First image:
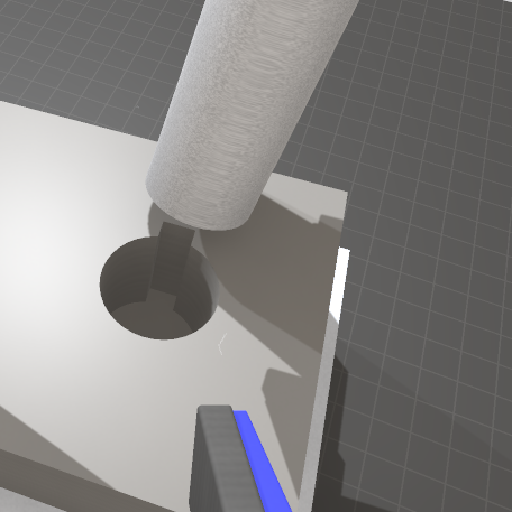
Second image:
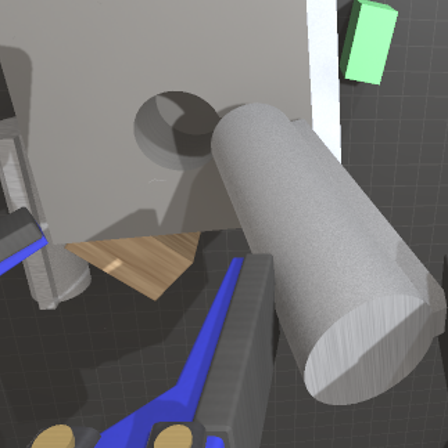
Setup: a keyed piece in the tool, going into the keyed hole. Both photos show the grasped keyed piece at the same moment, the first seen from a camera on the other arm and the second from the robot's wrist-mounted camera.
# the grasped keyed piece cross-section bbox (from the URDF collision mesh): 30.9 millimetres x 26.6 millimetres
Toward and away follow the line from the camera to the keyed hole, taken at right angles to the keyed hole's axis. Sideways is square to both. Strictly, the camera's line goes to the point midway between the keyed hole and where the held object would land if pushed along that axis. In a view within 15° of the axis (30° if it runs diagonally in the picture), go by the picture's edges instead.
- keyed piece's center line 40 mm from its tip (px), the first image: (264, 35)
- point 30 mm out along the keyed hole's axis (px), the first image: (177, 205)
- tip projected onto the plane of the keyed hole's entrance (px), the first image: (194, 211)
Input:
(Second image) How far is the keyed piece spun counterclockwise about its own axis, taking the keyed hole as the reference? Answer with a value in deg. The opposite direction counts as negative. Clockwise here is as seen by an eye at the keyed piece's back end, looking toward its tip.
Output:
5
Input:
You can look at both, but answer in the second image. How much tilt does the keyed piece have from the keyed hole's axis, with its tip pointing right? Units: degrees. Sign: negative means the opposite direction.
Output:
-17
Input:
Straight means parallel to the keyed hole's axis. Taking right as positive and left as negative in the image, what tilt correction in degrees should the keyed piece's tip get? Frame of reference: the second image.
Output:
17°
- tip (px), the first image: (198, 193)
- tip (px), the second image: (253, 141)
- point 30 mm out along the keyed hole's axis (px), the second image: (159, 172)
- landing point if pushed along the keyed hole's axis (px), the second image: (254, 133)
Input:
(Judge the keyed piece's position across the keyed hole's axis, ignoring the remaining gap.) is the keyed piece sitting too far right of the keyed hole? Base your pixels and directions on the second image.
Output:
yes
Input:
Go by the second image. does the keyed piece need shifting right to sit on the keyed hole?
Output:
no
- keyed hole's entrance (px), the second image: (179, 132)
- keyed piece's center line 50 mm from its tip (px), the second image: (305, 232)
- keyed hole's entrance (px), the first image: (159, 285)
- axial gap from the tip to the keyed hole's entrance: 7 mm
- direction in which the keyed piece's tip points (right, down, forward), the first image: [-0.21, 0.70, 0.69]
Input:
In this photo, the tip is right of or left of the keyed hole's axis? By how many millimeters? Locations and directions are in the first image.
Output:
right, 4 mm
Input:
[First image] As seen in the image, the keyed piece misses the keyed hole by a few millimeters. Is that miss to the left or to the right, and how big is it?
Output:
To the right, 4 mm
